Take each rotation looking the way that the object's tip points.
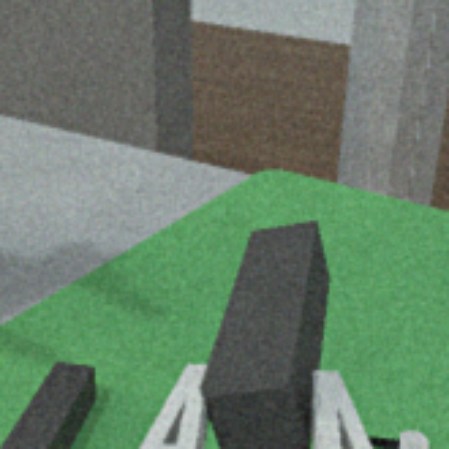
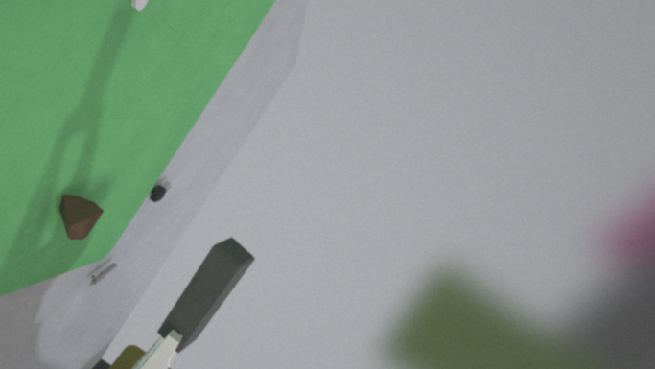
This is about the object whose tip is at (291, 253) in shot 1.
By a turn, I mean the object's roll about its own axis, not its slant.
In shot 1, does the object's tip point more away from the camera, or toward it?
away

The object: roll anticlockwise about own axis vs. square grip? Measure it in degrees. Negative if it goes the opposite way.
16
